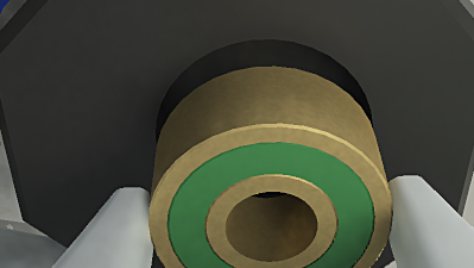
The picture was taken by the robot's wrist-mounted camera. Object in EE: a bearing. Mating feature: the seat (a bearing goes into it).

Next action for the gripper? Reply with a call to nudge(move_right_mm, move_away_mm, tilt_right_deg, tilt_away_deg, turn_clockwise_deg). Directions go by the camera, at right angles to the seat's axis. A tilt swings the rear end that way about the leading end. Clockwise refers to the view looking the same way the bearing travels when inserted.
nudge(-0.1, 0.0, 0, 0, 0)
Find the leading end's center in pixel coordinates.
(267, 165)
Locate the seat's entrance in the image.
(264, 138)
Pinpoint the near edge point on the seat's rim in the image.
(257, 39)
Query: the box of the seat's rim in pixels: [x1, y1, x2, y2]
[155, 39, 372, 221]
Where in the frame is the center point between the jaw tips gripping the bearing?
(269, 206)
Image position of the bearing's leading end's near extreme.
(260, 66)
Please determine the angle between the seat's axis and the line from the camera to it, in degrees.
34
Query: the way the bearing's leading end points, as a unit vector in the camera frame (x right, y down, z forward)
[-0.05, -0.65, 0.75]
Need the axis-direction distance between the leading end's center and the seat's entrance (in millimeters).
7
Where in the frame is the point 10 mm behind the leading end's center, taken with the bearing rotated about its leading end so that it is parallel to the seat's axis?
(270, 209)
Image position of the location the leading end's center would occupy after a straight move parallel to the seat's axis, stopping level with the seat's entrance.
(265, 139)
